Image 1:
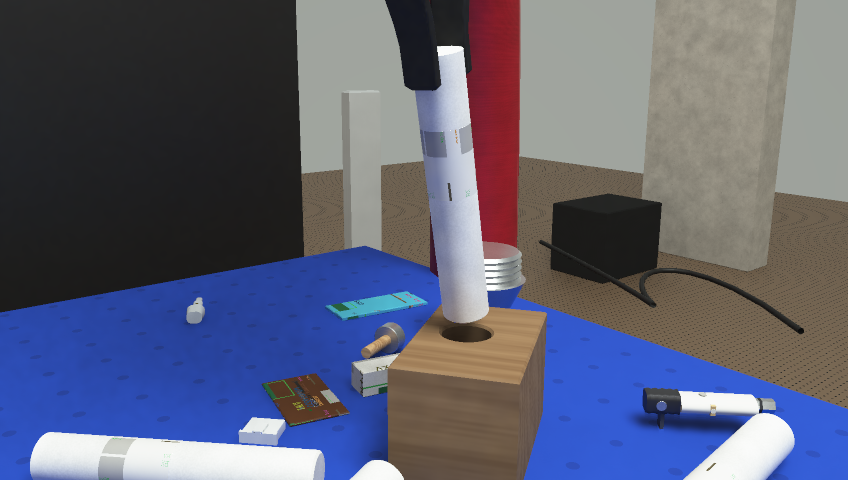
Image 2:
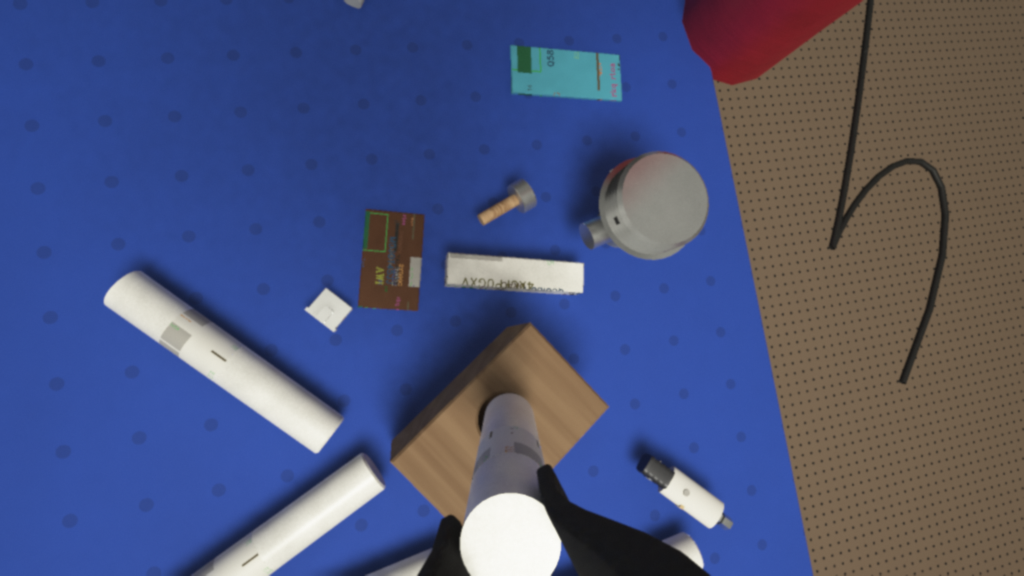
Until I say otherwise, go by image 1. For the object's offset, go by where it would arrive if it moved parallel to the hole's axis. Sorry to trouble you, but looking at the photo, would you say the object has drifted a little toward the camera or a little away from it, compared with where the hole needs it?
away

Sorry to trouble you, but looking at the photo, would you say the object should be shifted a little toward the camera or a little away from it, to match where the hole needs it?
toward

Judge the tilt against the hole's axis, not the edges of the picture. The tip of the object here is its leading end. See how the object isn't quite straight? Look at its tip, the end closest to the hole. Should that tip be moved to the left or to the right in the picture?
Left

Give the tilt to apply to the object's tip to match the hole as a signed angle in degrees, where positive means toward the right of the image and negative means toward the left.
-6°

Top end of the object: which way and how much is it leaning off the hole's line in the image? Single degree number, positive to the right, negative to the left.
-6°

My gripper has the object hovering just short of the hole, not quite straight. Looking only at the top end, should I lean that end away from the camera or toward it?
Away from the camera.

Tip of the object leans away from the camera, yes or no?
Yes
